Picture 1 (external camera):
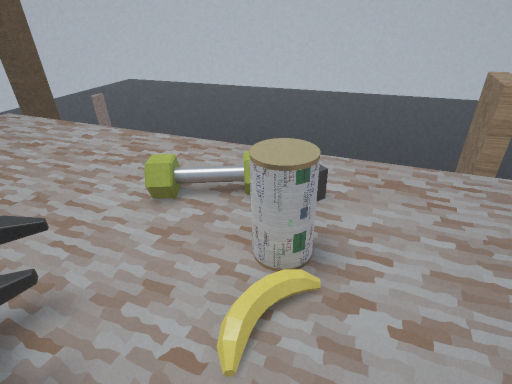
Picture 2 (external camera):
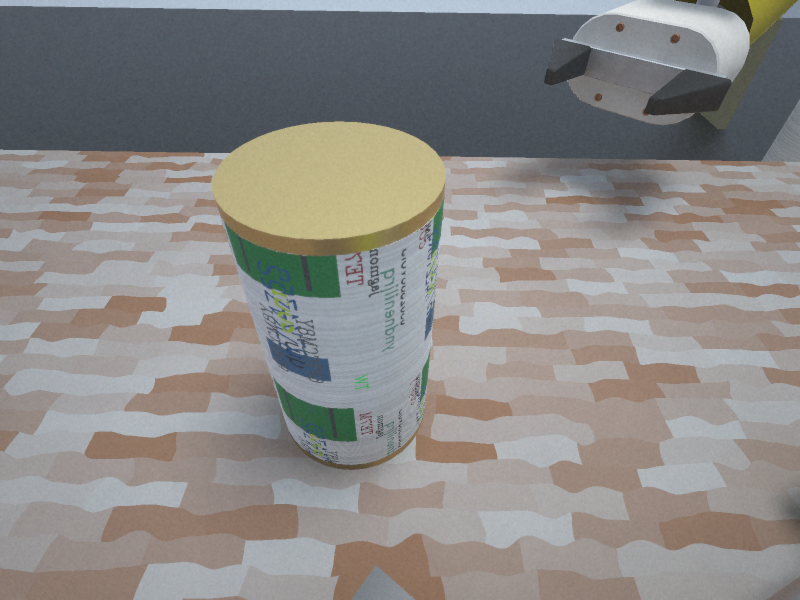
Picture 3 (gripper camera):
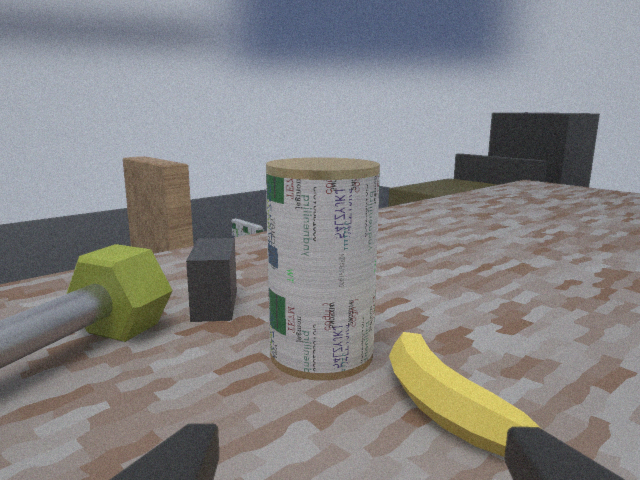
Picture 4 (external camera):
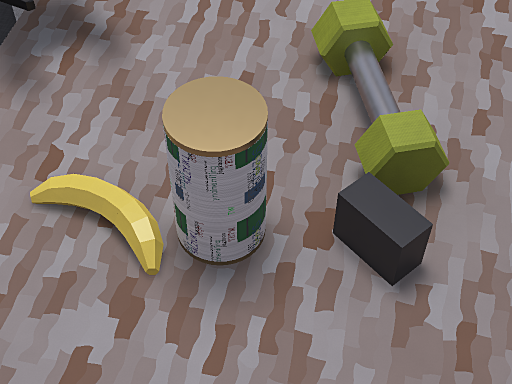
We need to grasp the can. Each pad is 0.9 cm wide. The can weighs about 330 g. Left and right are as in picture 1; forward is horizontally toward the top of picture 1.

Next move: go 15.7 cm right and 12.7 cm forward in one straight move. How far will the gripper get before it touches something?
About 18.0 cm
